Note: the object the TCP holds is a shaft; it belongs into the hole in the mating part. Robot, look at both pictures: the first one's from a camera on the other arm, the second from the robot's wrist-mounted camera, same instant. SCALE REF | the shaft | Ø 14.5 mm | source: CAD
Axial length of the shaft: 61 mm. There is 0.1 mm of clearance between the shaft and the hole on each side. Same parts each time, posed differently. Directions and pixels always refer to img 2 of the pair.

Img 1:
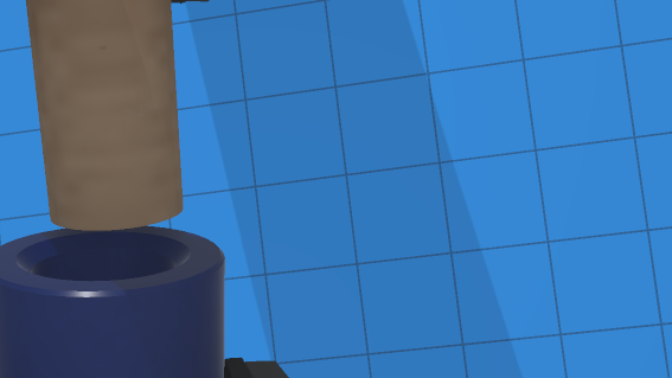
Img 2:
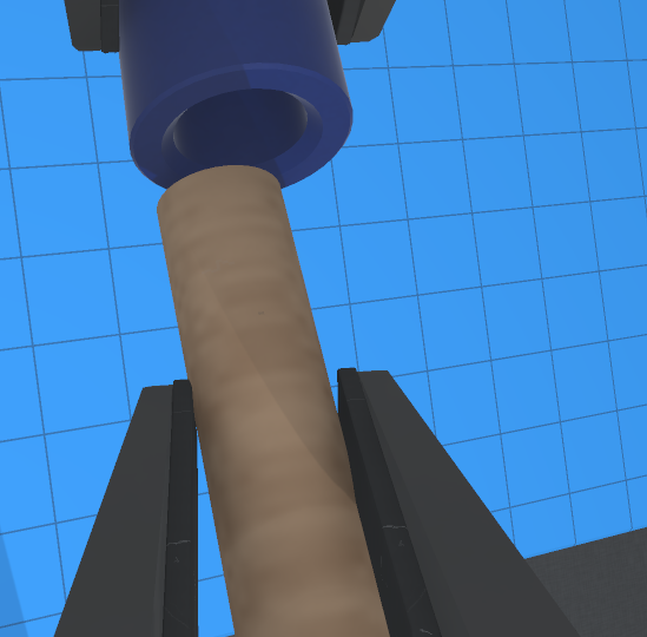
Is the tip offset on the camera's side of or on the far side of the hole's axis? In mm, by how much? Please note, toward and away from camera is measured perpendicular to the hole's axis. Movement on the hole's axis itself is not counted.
8.0 mm to the far side
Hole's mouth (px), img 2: (242, 141)

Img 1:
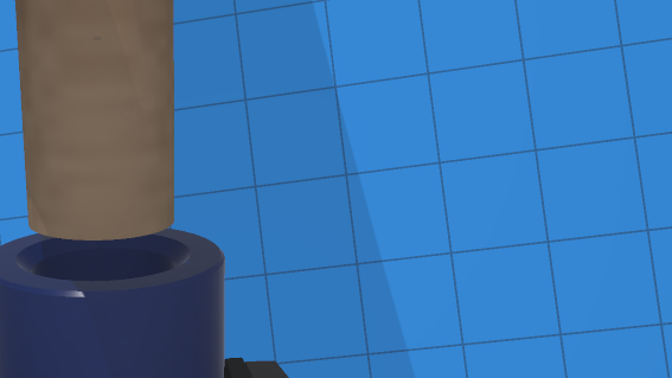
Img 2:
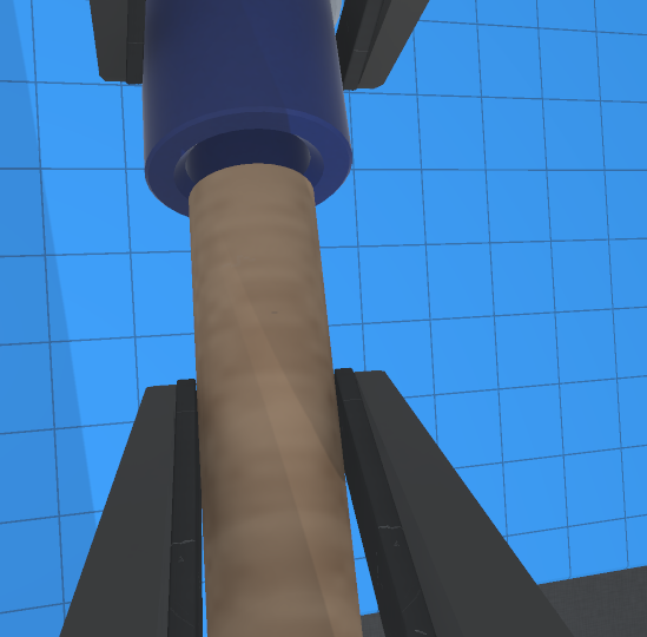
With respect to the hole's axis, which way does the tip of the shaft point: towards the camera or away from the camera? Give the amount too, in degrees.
0 deg
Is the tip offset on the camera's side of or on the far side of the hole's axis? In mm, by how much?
0.0 mm
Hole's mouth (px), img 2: (249, 174)

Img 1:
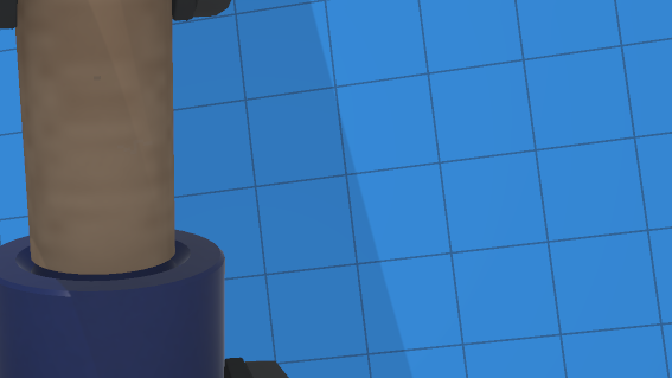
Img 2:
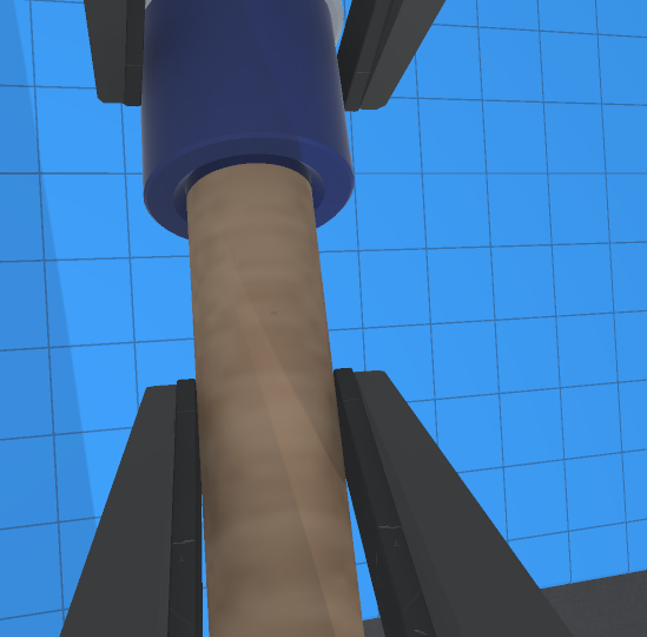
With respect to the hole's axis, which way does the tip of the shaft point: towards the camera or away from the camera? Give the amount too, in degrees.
0 deg
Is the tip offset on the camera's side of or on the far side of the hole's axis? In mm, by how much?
0.0 mm
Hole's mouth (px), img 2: (249, 197)
